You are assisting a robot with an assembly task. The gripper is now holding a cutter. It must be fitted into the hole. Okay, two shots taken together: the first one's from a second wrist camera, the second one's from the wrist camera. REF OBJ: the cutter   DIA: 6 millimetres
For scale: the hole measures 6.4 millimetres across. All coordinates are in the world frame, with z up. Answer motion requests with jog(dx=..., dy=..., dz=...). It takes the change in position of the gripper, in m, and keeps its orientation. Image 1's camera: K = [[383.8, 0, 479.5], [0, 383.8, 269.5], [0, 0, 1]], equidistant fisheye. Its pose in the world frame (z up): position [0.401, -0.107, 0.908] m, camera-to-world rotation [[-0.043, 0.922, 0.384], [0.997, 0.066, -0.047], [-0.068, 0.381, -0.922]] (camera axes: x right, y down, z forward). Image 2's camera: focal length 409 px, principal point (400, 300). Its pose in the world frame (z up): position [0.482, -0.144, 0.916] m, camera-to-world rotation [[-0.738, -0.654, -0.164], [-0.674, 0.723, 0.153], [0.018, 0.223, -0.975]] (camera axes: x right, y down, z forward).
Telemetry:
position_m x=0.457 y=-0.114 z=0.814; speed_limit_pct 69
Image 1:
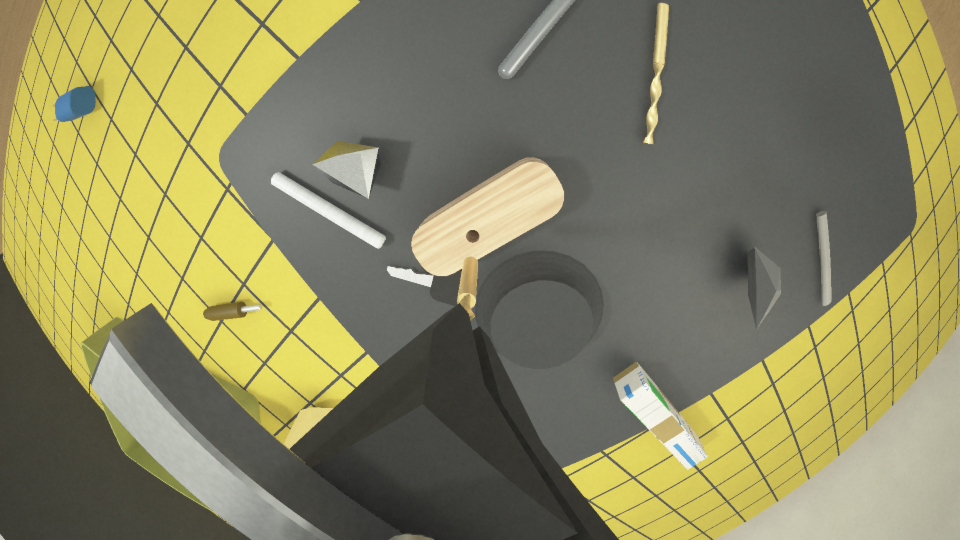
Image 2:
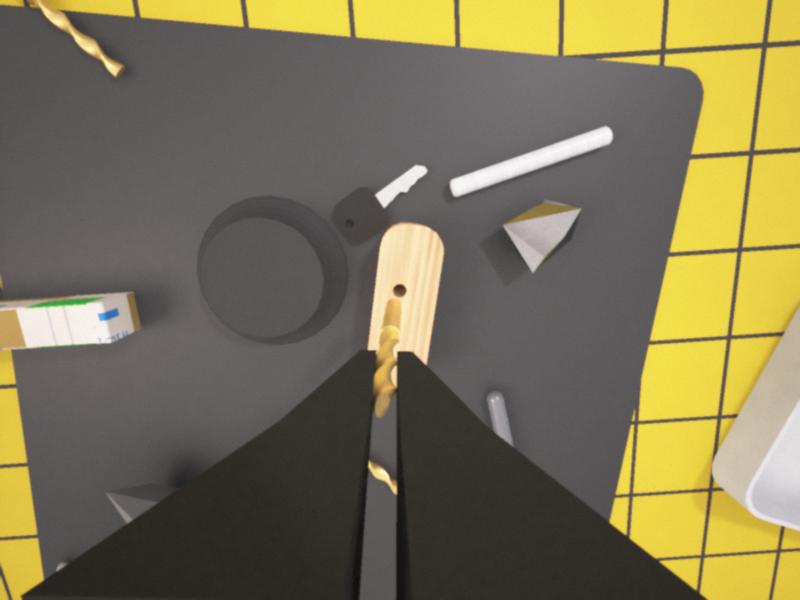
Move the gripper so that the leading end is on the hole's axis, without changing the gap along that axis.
jog(dx=-0.002, dy=-0.002, dz=0.000)
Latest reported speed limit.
69%
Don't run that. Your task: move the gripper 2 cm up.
jog(dx=0.000, dy=0.000, dz=0.020)
